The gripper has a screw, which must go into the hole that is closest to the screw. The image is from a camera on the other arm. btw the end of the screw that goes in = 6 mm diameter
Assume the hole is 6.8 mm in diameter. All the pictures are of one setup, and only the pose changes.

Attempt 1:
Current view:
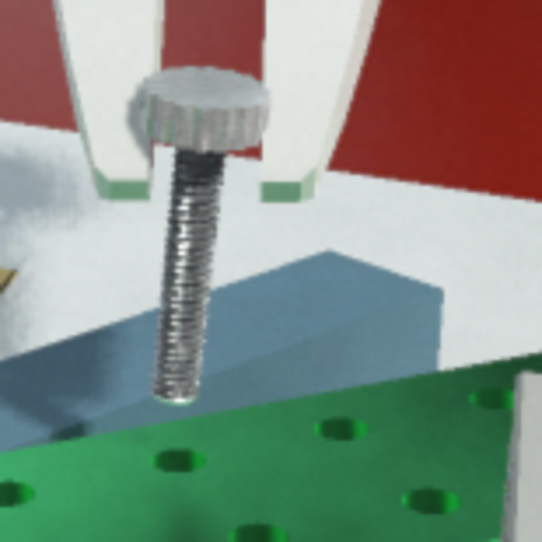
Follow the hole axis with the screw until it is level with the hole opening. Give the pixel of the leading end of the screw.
(173, 455)

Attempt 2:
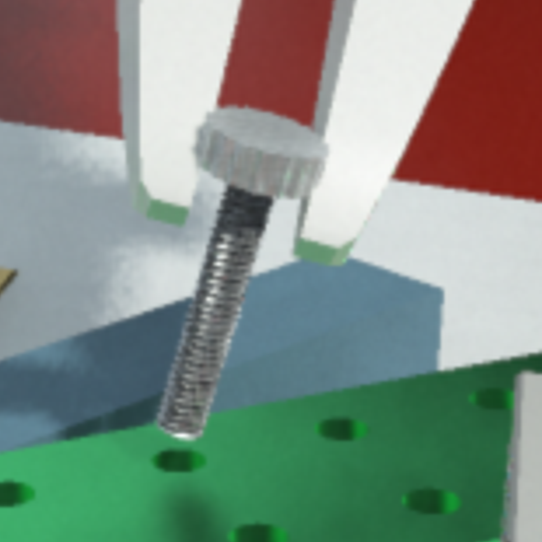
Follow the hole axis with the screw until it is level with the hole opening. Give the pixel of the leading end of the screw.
(178, 465)

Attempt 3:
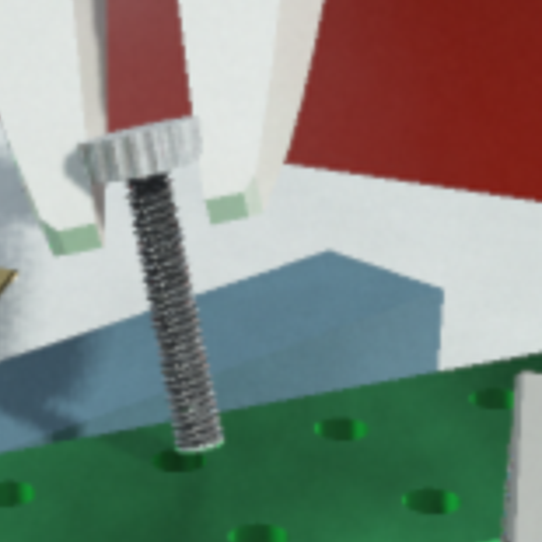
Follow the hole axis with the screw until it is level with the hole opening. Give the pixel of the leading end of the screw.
(200, 472)

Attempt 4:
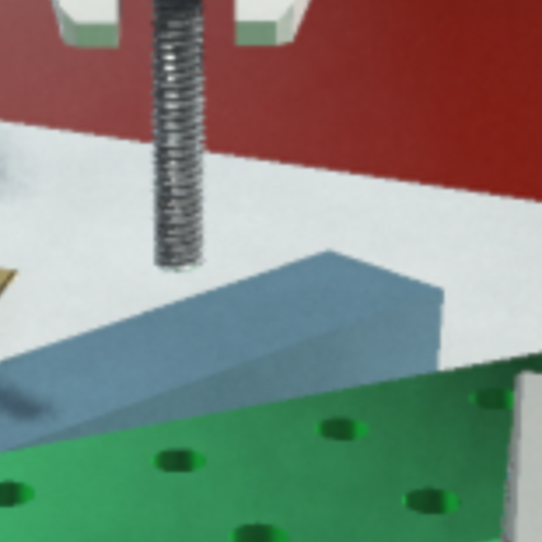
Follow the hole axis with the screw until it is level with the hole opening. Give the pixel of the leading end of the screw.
(177, 460)

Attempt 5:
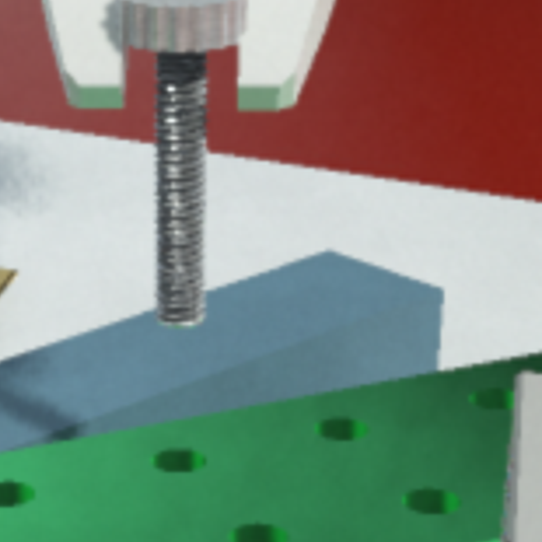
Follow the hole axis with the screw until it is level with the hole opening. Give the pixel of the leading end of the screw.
(178, 460)

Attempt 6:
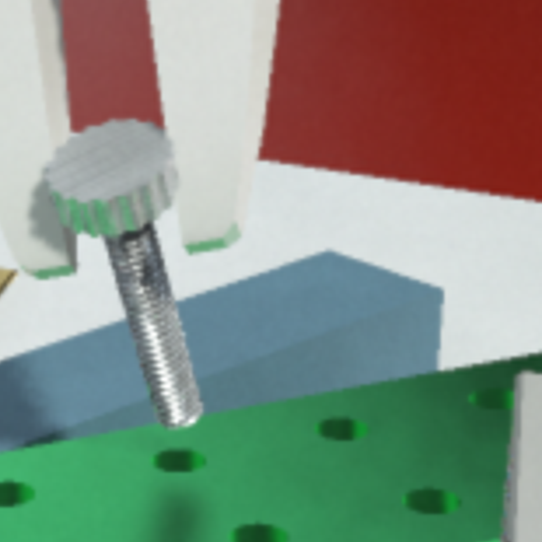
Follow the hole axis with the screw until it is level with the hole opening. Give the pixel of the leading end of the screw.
(179, 456)

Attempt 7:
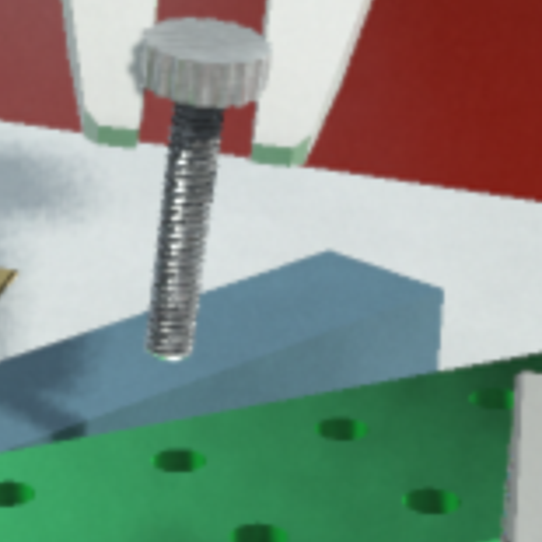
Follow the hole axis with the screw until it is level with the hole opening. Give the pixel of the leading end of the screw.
(167, 453)

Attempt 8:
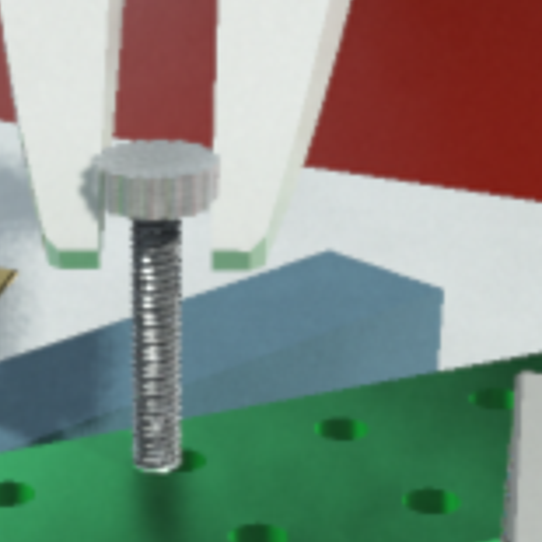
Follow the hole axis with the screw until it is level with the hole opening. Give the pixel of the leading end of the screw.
(156, 465)
